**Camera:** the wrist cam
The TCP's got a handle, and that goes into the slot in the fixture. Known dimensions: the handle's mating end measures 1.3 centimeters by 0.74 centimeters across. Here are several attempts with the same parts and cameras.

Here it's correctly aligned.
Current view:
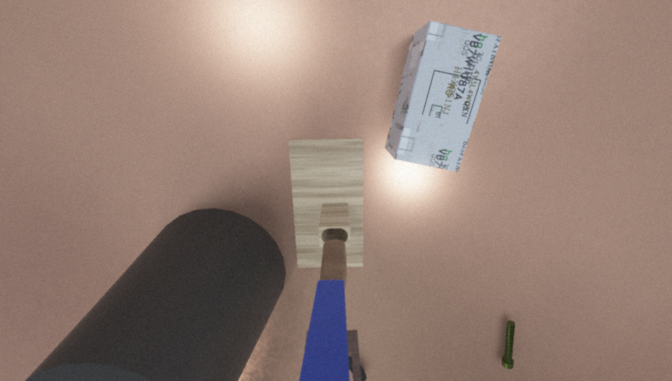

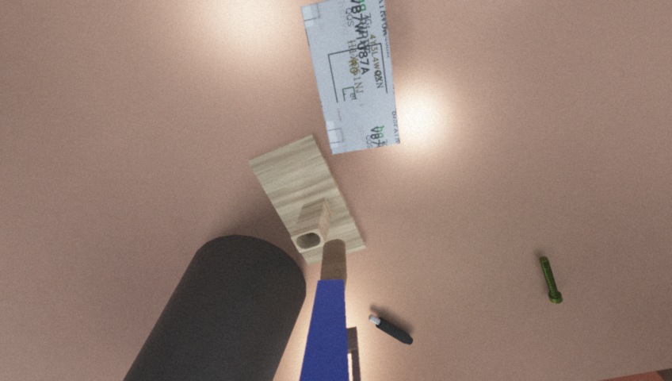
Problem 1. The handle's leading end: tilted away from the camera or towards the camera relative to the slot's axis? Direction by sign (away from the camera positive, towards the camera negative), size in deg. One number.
10
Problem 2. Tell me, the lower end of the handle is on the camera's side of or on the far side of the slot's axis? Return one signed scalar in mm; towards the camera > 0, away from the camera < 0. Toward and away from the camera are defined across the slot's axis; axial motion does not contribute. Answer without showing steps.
11.7
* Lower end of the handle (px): (334, 242)
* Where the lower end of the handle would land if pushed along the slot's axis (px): (336, 231)
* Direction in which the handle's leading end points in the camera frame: [0.01, -0.30, 0.95]
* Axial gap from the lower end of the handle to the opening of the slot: 12.1 mm

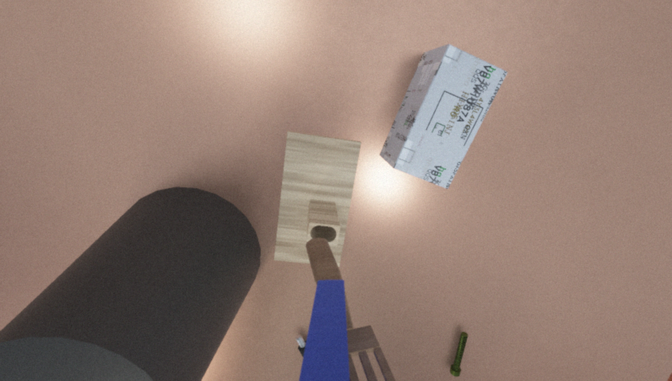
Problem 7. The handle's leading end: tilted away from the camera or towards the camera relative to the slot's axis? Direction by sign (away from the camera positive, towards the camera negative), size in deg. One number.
-1
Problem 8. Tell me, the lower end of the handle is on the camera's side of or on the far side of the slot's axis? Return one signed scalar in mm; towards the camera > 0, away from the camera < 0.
1.1
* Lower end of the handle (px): (315, 241)
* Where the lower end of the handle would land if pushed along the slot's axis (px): (315, 232)
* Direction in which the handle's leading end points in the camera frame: [-0.22, -0.32, 0.92]
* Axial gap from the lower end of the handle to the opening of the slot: 11.7 mm
